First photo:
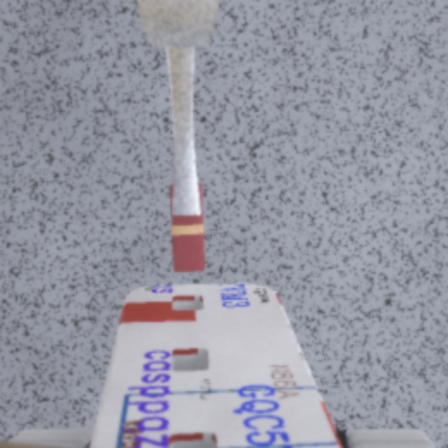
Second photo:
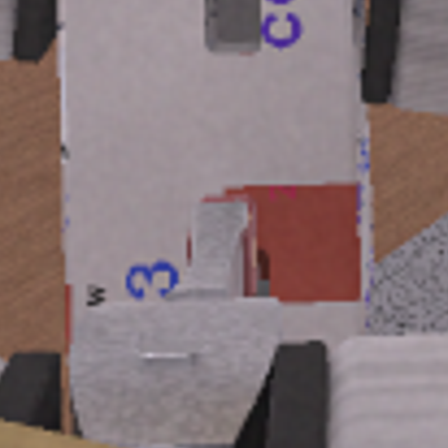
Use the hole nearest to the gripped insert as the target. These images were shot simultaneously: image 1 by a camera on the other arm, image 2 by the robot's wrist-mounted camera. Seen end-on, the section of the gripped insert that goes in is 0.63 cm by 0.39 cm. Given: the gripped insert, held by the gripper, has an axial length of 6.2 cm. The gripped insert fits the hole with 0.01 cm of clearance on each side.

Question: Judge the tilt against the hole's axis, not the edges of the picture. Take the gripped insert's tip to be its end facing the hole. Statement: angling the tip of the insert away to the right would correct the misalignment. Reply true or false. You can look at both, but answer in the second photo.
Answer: true
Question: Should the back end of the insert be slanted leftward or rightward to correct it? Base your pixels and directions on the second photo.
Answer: It should be slanted leftward.
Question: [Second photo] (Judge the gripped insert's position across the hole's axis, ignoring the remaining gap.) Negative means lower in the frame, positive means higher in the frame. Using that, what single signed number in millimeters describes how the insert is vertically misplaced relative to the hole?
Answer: +5.2 mm
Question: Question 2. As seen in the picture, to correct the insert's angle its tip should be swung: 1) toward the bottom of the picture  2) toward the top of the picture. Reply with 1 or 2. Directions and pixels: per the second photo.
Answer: 1
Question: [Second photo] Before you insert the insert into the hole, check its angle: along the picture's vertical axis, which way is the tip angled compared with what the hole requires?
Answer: Up
